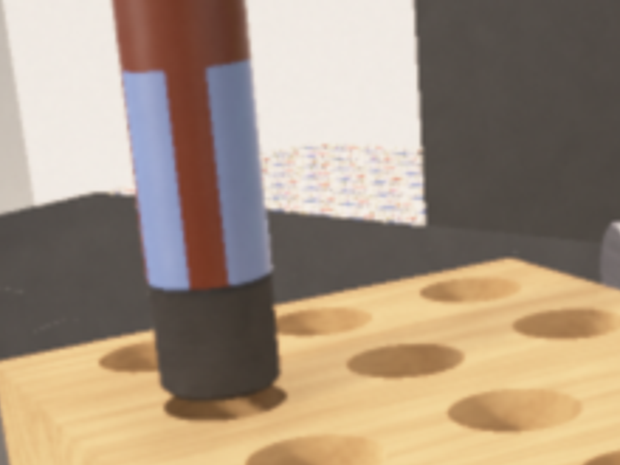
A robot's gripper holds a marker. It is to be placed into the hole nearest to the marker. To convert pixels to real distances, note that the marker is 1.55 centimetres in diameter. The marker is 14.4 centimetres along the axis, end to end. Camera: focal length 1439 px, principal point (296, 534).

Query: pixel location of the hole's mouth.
(225, 401)
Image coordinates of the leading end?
(221, 385)
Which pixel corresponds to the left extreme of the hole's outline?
(163, 407)
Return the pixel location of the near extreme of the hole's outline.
(227, 420)
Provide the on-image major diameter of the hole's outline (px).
125
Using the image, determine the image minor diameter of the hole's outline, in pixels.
38
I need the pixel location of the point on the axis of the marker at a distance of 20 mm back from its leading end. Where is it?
(204, 228)
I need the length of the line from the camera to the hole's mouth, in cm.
18.5 cm
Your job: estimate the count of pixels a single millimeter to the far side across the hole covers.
2.4
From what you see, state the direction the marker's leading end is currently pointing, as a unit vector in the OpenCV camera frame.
[0.09, 0.92, 0.39]
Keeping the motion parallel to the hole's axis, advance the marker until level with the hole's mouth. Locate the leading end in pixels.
(223, 401)
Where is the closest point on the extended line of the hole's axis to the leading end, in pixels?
(223, 384)
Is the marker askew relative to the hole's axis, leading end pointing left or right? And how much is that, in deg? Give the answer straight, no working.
0 degrees
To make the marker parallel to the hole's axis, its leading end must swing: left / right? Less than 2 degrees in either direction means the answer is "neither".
neither
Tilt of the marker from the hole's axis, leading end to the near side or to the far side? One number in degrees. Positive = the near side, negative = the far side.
0
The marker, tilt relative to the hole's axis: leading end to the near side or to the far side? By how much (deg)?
0 degrees
